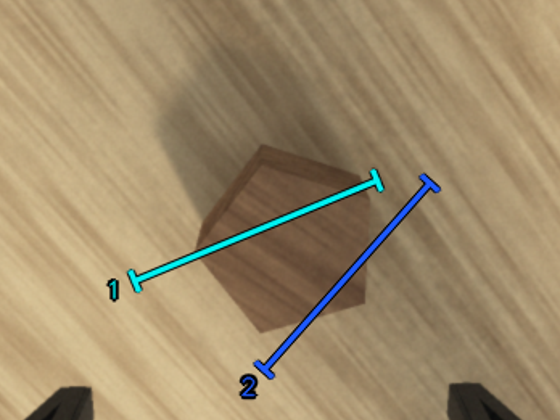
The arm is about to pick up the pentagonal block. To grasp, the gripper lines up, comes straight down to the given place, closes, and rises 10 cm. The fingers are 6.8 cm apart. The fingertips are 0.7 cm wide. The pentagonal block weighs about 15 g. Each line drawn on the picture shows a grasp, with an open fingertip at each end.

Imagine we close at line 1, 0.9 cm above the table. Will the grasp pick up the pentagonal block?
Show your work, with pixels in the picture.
Open fingertips: (134, 281) and (377, 180)
Way in: clear.
The fingers overlap it by 1.1 cm from their tips.
Width at the pads: 4.3 cm
Once gripped, the pads press on it head-on.
Weight: about 15 g
Center of mass: (289, 237), 0.5 cm horizontally from the middle of where it's gripped
The pads can hold that.
Answer: Yes.
